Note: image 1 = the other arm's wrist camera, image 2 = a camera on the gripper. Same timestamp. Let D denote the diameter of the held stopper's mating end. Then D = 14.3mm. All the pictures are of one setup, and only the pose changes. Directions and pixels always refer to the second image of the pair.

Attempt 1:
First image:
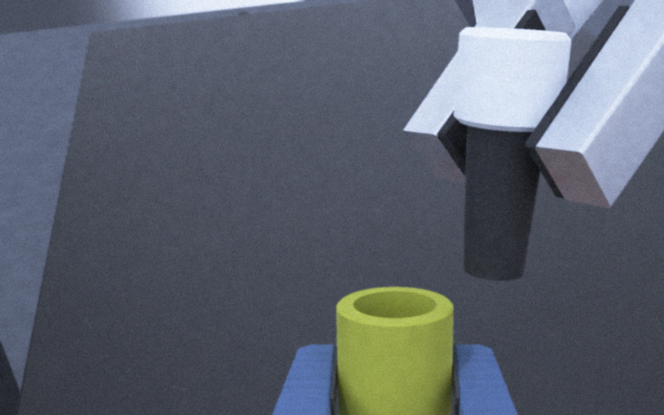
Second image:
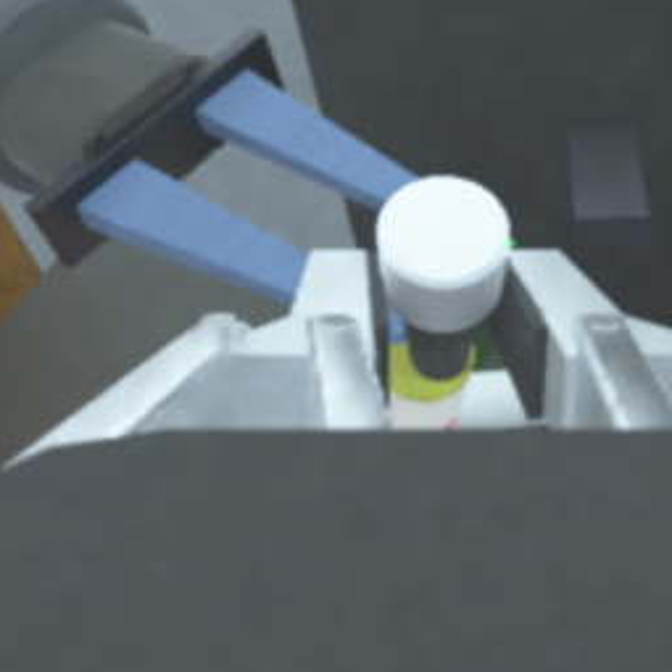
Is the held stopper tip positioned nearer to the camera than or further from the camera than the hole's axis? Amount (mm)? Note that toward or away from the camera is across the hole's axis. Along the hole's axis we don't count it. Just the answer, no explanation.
24 mm nearer

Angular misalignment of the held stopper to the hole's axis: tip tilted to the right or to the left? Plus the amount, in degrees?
4° right

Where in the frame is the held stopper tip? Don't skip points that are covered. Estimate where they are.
(439, 352)

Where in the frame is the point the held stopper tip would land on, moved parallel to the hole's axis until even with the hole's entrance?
(438, 357)

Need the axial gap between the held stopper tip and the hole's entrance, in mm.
2

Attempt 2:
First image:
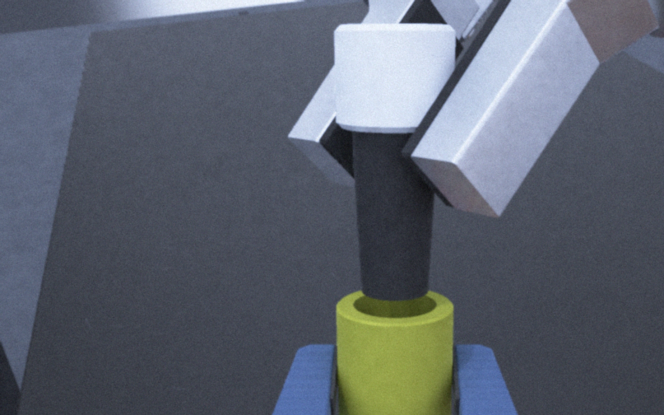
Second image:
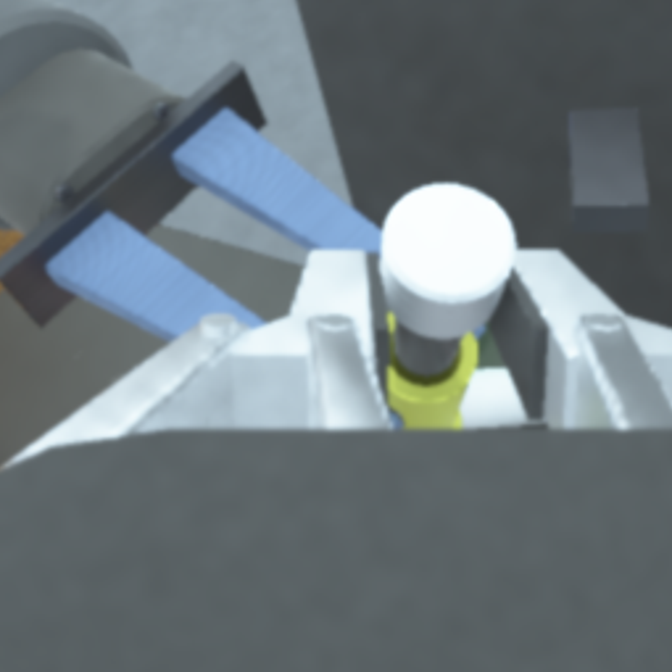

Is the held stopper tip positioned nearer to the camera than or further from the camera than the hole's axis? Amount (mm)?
0 mm

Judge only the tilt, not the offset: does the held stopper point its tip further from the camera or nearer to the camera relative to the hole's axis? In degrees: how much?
0°

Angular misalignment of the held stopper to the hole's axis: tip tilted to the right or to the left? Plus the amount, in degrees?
0°

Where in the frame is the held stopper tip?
(425, 345)

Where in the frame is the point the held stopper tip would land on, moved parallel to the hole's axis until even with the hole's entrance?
(424, 350)

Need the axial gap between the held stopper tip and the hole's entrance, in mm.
3

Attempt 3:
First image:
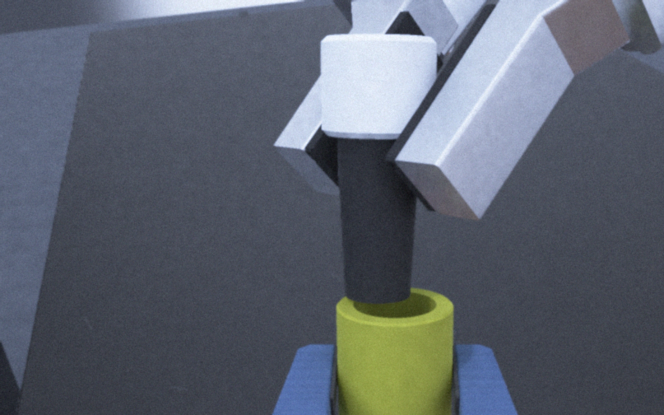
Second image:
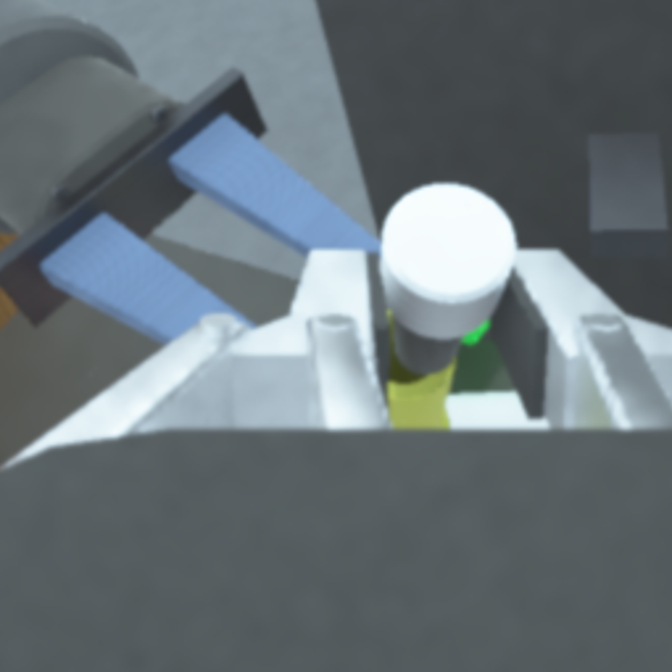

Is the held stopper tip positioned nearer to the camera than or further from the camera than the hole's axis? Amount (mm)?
1 mm further

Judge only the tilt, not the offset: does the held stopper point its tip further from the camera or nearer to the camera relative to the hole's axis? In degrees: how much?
2° further

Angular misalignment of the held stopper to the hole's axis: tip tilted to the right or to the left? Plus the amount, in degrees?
2° left

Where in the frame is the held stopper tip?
(425, 345)

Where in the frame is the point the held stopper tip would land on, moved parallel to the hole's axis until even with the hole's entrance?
(425, 346)

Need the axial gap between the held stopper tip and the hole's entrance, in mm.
1
